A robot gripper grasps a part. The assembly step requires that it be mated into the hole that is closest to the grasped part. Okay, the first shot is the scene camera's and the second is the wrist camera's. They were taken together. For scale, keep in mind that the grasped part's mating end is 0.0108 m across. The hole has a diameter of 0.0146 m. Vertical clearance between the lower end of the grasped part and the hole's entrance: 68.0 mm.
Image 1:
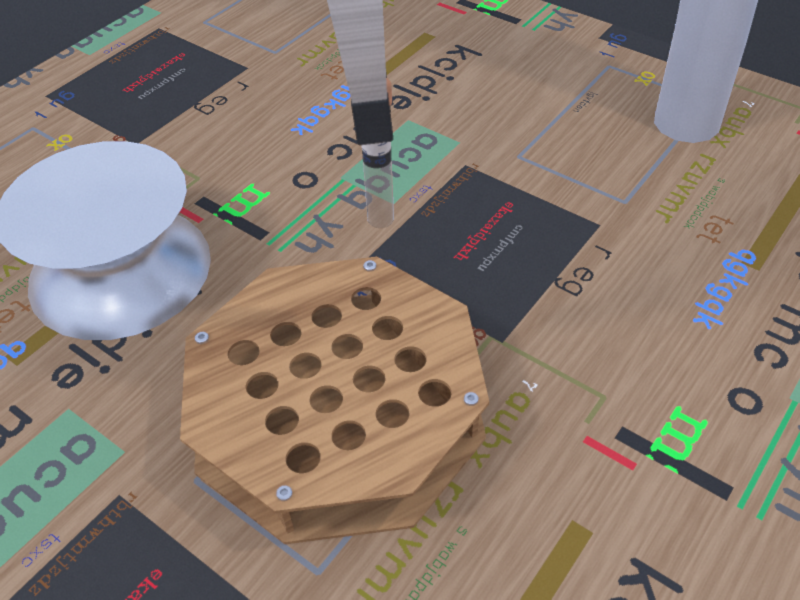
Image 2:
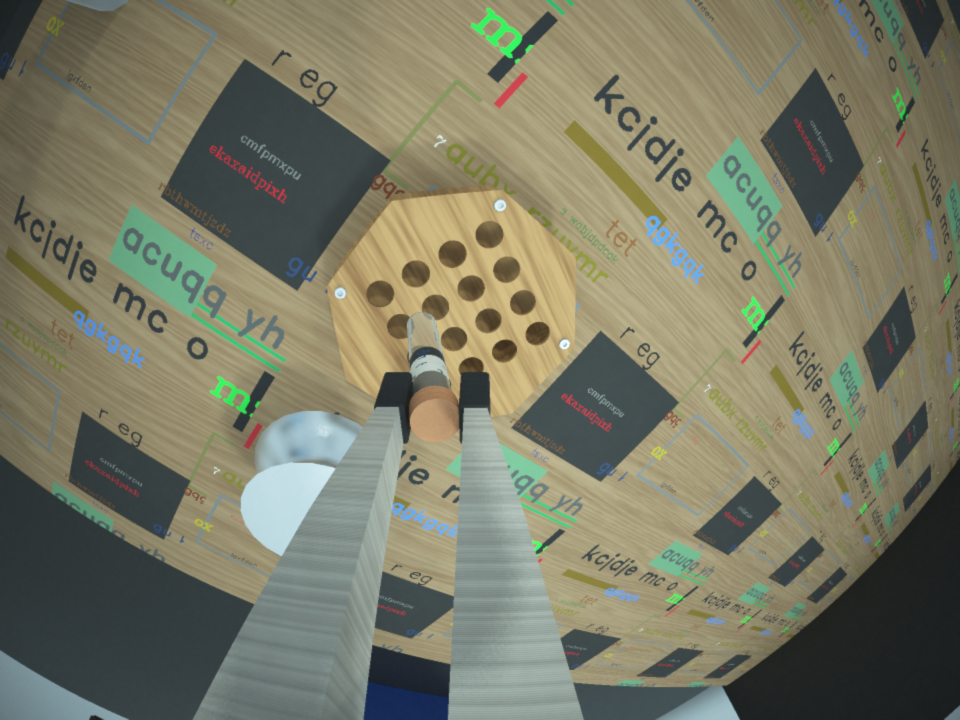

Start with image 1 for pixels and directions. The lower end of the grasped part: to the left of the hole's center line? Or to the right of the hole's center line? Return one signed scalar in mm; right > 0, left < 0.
0
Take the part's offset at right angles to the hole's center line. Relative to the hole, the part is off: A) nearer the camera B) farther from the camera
B
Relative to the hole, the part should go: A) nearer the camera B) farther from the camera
A
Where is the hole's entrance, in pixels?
(387, 327)
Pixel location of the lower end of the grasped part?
(380, 219)
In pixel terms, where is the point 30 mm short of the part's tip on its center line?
(377, 161)
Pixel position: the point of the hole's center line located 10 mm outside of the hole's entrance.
(386, 314)
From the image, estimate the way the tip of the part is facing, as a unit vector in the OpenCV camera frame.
[0.03, 0.66, 0.75]
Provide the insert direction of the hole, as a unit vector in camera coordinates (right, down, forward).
[0.03, 0.66, 0.75]
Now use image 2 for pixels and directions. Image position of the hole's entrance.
(415, 274)
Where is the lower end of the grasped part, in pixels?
(421, 324)
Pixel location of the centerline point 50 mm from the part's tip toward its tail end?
(431, 393)
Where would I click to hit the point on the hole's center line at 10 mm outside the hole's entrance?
(416, 279)
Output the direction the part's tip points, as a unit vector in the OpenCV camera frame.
[-0.17, -0.43, 0.88]
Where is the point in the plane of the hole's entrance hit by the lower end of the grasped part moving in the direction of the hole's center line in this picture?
(414, 274)
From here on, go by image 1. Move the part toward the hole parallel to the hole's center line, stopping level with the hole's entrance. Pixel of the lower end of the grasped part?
(387, 326)
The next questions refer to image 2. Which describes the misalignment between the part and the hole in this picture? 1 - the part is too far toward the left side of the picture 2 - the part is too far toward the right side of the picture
1
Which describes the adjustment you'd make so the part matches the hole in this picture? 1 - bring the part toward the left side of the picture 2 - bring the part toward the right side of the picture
2
